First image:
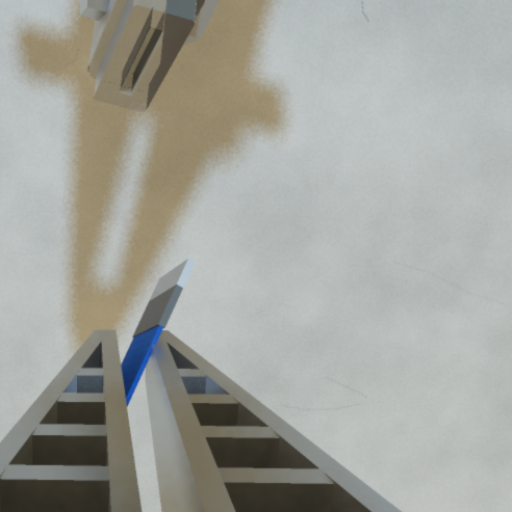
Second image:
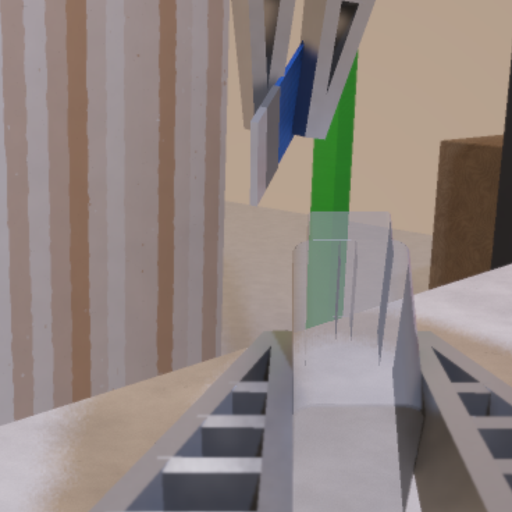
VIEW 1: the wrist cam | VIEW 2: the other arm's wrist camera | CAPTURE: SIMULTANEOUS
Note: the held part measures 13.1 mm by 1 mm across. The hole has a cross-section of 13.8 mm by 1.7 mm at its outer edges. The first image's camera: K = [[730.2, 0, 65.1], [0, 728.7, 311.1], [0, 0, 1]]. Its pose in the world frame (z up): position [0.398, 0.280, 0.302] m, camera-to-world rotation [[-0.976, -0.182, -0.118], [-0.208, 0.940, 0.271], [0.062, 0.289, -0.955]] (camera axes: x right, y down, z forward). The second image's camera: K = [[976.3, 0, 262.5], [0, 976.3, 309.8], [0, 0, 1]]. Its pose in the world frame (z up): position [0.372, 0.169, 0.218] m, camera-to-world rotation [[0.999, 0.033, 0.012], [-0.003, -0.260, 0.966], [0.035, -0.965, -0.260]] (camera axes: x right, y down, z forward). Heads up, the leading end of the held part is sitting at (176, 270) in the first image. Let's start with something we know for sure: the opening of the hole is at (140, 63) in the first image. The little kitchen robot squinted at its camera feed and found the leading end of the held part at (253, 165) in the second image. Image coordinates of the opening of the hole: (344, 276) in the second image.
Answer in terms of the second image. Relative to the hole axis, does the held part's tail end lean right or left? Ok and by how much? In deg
Right, 16°

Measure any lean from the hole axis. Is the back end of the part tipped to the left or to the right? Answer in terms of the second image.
right

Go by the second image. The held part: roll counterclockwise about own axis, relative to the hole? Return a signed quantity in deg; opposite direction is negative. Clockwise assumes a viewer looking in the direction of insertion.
0

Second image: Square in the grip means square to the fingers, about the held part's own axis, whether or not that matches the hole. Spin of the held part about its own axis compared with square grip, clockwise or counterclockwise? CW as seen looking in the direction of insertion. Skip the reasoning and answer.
Clockwise

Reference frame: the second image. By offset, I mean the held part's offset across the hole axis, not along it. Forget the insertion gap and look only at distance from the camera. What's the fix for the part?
Move it toward the camera.

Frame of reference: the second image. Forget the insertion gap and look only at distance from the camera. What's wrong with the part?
Too far from the camera.

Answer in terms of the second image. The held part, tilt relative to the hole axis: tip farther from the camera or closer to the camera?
Closer

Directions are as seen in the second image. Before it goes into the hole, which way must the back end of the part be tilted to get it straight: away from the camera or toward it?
The back end must be tilted 11° toward the camera.
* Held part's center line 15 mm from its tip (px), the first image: (132, 364)
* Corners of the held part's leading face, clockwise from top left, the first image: (159, 278), (188, 258), (195, 261), (165, 281)
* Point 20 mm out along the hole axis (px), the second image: (339, 150)
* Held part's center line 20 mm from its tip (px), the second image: (295, 94)
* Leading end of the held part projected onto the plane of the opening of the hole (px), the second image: (248, 323)
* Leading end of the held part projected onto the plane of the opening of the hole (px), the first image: (189, 116)

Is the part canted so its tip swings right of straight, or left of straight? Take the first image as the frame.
Right

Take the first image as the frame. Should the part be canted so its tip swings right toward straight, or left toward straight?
Left

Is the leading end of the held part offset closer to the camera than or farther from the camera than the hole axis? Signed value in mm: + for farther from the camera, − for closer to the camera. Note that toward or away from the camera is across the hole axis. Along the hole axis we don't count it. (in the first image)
11
